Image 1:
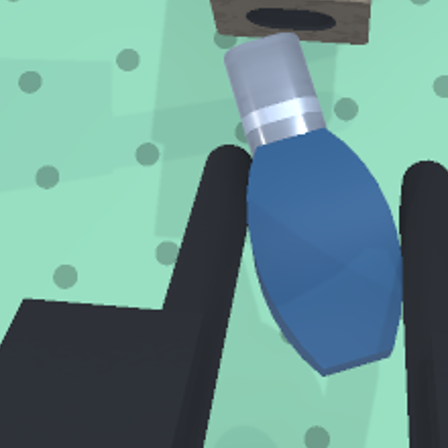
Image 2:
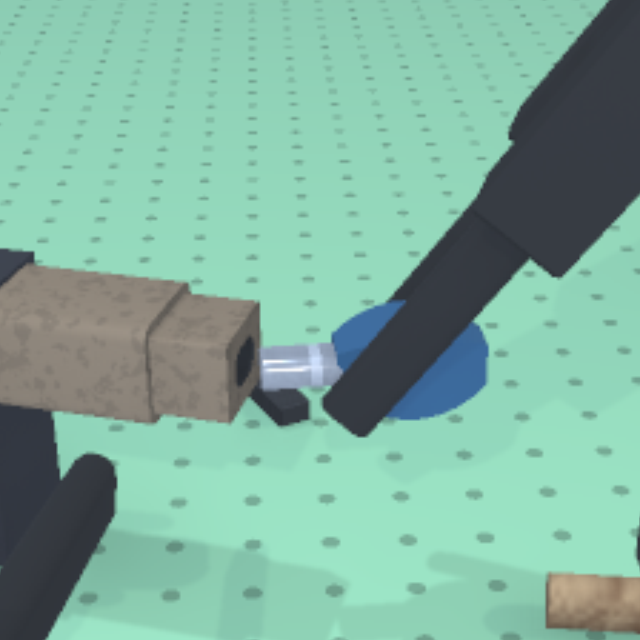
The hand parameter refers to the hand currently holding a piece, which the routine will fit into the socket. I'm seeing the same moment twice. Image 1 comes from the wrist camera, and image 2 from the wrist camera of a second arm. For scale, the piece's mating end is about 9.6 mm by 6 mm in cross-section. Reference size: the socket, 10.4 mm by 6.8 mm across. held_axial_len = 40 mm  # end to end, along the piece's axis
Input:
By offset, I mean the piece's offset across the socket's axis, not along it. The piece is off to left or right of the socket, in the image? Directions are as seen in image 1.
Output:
Left
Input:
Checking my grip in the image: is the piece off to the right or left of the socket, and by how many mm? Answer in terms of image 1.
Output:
Left, 3.5 mm
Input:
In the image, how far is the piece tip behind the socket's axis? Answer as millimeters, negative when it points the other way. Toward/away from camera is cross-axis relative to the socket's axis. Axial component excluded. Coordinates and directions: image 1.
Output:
-0.7
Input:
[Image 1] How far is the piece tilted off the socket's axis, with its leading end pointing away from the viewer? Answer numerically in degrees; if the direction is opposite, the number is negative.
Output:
1.9
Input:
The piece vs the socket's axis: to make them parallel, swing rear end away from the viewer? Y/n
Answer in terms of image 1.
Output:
Yes
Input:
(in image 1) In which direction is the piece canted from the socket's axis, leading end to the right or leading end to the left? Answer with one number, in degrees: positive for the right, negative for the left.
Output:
-21.2
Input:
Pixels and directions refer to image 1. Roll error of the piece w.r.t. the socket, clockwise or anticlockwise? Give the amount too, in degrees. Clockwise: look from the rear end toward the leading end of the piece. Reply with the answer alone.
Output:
Clockwise, 1.1°
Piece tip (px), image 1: [260, 46]
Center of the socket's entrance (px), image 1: [291, 19]
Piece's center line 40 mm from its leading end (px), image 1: [357, 362]
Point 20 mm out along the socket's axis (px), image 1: [277, 176]
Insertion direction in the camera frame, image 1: [0.09, -0.95, 0.30]
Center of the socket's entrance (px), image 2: [244, 361]
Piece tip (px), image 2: [260, 368]
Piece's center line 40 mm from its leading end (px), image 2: [482, 354]
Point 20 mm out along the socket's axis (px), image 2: [352, 375]
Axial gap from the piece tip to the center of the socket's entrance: 4.1 mm
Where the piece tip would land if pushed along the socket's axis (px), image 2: [238, 365]
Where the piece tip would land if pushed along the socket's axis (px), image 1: [263, 15]
